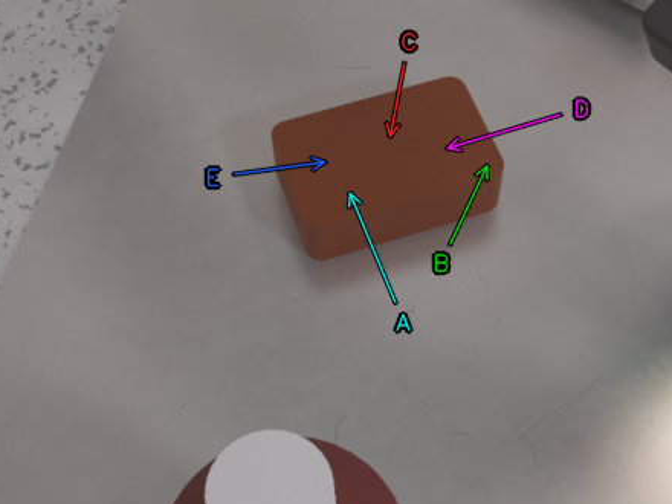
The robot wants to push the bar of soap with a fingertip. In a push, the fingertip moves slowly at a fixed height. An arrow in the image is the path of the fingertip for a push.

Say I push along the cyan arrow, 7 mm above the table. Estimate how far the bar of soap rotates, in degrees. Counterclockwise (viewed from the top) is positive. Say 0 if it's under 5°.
-26
